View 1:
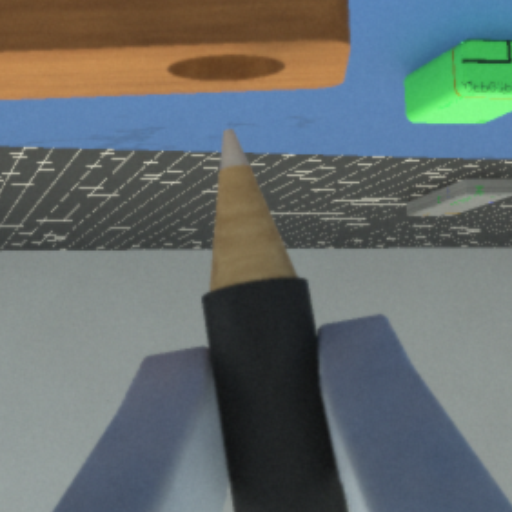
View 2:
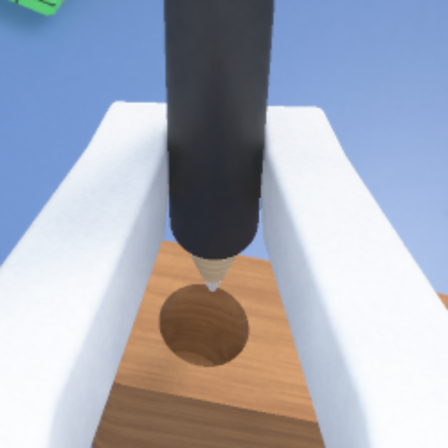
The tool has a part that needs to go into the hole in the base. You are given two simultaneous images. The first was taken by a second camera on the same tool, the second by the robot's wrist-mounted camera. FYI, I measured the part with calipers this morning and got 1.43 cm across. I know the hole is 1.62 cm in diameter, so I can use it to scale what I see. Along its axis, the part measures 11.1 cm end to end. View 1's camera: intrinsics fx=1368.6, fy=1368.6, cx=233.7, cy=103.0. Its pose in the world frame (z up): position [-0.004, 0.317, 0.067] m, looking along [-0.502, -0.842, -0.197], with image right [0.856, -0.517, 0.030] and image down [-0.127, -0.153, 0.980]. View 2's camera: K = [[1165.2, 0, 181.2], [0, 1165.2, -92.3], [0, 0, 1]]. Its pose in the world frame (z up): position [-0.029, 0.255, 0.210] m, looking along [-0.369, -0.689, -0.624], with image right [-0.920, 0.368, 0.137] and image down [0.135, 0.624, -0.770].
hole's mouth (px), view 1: x=226, y=68
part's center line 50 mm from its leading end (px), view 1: x=289, y=503
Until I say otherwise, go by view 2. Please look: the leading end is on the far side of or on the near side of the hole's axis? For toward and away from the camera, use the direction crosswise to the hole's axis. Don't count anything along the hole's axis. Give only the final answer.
far side
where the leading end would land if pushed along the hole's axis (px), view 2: x=205, y=313
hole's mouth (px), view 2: x=204, y=324
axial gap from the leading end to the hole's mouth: 8.4 mm
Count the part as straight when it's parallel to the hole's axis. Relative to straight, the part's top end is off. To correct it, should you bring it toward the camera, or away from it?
away
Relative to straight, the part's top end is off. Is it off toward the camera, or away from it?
toward
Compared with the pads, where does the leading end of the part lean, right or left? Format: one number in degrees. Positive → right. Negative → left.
0
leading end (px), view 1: x=228, y=130
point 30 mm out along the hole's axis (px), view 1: x=232, y=287
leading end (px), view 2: x=212, y=287
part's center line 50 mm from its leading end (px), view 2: x=216, y=118
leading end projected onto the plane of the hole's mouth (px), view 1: x=226, y=71
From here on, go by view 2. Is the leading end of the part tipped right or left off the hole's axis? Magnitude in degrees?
right, 7 degrees
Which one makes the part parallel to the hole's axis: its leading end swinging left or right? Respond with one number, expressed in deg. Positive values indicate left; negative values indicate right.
7
